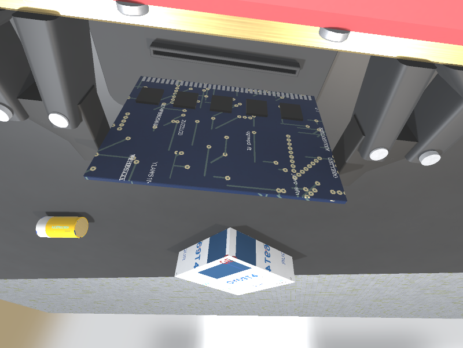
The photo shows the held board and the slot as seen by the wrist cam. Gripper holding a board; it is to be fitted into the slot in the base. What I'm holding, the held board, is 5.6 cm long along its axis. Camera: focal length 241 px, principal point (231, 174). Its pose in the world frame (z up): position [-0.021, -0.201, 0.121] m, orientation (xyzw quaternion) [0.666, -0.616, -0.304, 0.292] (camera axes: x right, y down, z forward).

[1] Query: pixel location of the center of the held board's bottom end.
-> (228, 87)
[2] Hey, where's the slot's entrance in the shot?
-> (226, 62)
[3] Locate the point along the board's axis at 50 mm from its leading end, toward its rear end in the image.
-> (220, 174)
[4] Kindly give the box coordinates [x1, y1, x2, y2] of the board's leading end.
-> [144, 76, 310, 98]
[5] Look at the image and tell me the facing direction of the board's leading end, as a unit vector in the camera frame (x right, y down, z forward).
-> [0.05, -0.76, 0.64]
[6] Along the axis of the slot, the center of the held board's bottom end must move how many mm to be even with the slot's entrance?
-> 30.6 mm
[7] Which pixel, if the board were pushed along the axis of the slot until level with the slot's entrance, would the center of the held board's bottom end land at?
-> (231, 56)
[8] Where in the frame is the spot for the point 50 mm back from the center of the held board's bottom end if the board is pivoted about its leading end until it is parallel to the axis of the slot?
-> (220, 174)
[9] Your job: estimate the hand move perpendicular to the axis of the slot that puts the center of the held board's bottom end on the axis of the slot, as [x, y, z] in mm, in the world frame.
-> [-3.5, 2.9, 0.0]
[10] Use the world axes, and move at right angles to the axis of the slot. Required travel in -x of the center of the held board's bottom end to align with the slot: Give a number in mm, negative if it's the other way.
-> 3.5
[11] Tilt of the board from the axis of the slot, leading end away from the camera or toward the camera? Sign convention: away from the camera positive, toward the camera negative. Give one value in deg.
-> 0
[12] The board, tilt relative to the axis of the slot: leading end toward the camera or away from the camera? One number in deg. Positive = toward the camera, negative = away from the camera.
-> 0
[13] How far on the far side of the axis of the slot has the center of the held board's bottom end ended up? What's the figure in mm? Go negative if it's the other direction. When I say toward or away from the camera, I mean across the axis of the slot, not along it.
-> -3.6
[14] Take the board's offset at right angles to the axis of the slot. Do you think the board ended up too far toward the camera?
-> Yes
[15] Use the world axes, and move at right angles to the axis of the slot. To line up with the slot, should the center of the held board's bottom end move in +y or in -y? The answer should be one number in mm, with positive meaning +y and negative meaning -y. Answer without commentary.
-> 2.9
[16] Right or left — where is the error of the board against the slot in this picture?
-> Right
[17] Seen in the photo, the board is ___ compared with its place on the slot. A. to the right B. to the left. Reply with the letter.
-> A
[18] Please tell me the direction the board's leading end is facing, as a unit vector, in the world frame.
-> [0.00, 0.00, -1.00]
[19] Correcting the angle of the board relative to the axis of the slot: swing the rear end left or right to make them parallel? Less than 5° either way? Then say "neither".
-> neither
